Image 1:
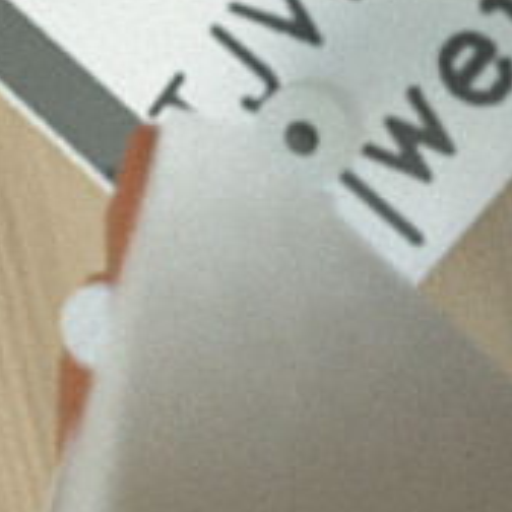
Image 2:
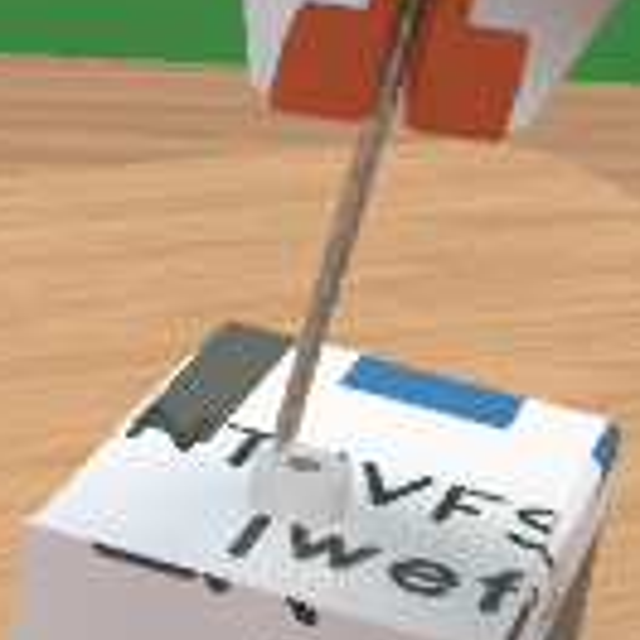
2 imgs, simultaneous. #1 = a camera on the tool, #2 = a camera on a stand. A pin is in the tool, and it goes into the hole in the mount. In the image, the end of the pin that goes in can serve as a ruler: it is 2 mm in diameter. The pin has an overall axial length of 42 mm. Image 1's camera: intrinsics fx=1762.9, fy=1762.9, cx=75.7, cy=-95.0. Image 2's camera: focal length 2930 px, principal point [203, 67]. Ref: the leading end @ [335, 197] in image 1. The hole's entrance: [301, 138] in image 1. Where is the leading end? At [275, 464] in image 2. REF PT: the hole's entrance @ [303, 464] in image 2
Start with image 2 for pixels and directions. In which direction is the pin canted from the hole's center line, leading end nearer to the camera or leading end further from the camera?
nearer
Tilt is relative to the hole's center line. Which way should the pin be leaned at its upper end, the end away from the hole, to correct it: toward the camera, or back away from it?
Toward the camera
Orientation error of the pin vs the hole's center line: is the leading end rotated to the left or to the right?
left
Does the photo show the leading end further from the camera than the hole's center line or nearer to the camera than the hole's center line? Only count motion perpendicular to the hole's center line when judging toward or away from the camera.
nearer
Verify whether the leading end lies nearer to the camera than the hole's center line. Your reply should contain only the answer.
yes
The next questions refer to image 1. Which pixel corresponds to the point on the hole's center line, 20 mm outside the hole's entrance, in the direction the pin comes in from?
[203, 213]
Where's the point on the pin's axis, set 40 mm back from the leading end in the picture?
[111, 319]
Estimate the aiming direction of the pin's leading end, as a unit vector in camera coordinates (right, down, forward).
[0.44, -0.02, 0.90]
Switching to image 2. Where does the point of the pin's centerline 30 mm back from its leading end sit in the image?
[382, 103]
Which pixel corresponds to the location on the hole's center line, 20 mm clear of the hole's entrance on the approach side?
[345, 229]
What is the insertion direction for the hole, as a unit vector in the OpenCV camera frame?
[-0.15, 0.95, 0.29]
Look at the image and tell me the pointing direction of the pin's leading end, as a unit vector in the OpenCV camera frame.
[-0.26, 0.93, 0.25]
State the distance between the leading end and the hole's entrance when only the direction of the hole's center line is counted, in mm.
1.6 mm
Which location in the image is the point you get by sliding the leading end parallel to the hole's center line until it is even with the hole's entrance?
[272, 483]
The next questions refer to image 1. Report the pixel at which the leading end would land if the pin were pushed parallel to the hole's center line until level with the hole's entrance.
[342, 191]
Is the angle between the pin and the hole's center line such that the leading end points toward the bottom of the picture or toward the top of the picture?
down
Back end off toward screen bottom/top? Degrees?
Toward screen top, 7°
